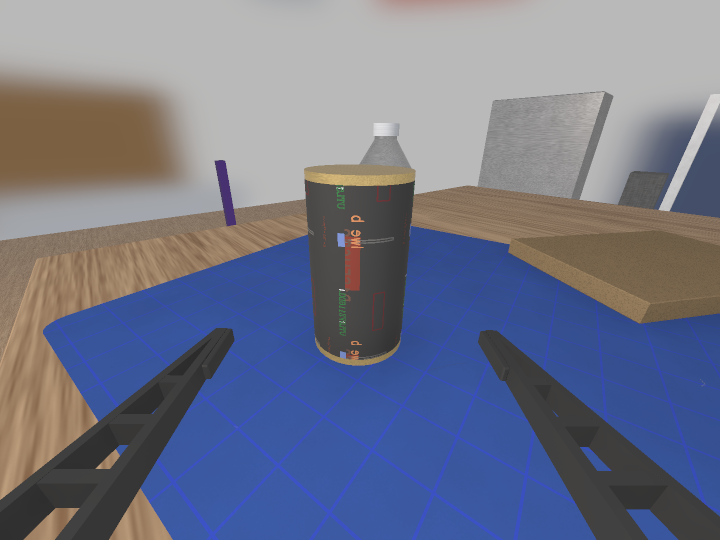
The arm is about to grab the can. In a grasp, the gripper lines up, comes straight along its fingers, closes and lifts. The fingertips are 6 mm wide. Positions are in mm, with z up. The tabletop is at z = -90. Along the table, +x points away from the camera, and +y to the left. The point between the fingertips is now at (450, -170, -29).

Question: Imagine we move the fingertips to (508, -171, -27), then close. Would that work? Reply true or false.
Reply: false
